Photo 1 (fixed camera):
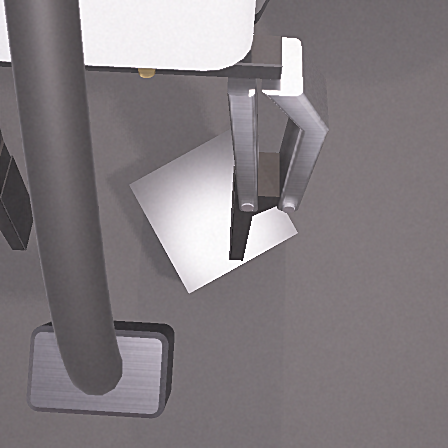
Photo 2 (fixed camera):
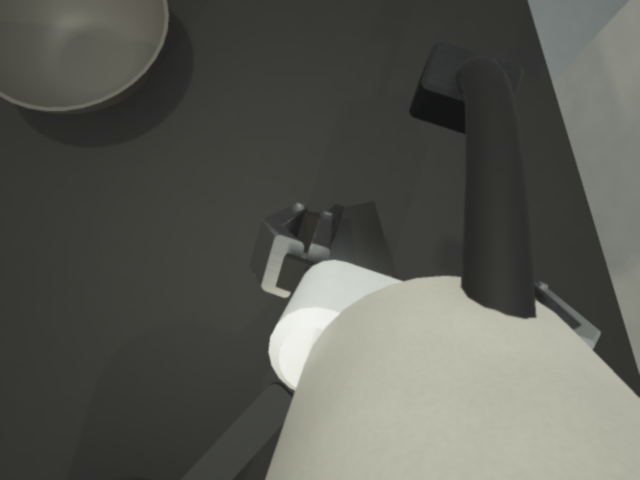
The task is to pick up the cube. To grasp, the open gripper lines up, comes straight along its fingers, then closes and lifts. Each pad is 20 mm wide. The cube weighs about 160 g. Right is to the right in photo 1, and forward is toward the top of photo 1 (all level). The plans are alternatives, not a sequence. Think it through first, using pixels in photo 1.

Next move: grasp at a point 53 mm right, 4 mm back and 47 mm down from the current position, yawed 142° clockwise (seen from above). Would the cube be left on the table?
Open fingertips: (178, 294) and (318, 196)
Their height above the table: 20 mm
Way in: clear.
The fingers overlap it by 33 mm from their tips.
Width at the pads: 56 mm
Once gripped, the pads press on it head-on.
Weight: about 160 g
Center of mass: (214, 212)
The pads can hold that.
Answer: No.

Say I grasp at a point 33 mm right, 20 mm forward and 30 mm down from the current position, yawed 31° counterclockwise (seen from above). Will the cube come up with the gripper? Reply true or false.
Open fingertips: (127, 236) and (286, 152)
Their height above the table: 38 mm
Way in: clear.
The fingers overlap it by 26 mm from their tips.
Width at the pads: 56 mm
Once gripped, the pads press on it head-on.
Weight: about 160 g
Center of mass: (214, 212)
The pads can hold that.
Answer: true
